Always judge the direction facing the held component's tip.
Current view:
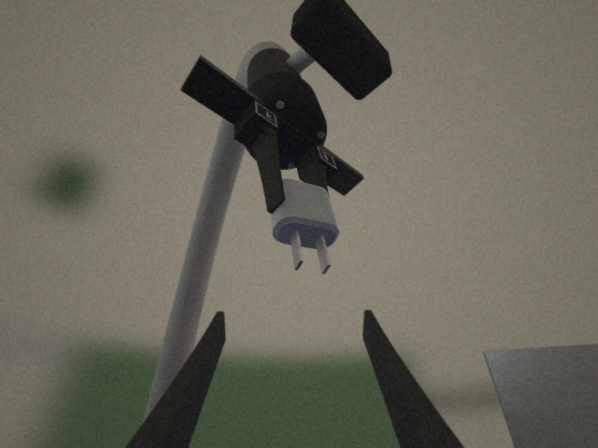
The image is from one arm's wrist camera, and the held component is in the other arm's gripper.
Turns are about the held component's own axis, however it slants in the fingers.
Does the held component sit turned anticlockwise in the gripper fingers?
yes
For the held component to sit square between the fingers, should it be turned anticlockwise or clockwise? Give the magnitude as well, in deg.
clockwise, 19°
